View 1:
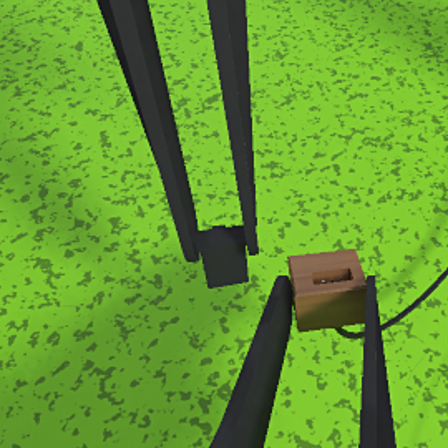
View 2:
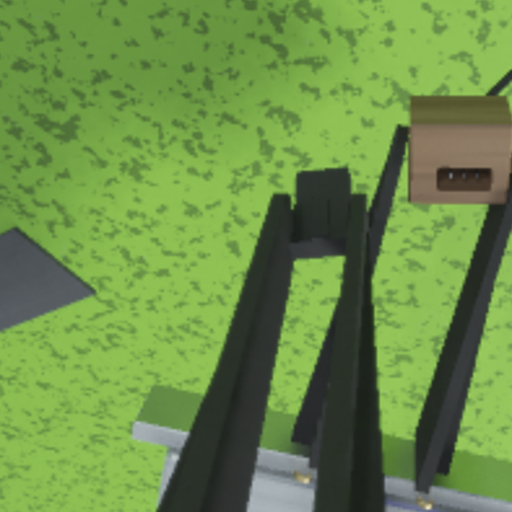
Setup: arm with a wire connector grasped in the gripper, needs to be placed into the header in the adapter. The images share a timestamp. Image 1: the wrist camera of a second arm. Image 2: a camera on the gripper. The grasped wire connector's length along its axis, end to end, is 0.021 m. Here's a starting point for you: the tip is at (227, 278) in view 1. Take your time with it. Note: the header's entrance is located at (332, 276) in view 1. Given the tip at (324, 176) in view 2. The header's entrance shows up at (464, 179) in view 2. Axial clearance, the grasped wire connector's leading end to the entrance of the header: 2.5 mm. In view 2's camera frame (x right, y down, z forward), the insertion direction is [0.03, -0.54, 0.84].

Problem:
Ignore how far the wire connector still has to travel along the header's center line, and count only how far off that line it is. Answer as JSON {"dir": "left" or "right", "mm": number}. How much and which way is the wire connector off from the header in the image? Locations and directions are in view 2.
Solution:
{"dir": "left", "mm": 31.7}
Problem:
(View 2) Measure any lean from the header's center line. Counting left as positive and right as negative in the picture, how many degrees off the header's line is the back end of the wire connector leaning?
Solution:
-4°
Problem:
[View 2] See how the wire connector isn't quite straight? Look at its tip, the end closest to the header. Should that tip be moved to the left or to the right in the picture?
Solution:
Right
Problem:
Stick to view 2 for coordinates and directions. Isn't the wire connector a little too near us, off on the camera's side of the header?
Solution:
Yes
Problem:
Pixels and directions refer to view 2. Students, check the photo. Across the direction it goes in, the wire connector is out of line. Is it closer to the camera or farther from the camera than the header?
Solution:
Closer
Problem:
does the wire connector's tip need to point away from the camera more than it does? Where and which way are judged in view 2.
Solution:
yes
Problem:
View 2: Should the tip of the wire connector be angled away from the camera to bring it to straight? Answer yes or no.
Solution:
yes
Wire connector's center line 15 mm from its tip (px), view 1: (223, 249)
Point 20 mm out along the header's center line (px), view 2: (469, 226)
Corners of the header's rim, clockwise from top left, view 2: (436, 167), (493, 167), (491, 191), (436, 190)
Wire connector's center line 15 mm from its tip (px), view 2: (323, 227)
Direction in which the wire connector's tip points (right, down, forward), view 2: [-0.03, -0.77, 0.63]
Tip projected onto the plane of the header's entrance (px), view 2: (325, 171)
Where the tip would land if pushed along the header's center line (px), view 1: (228, 284)
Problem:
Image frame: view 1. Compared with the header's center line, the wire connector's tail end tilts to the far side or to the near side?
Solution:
Near side
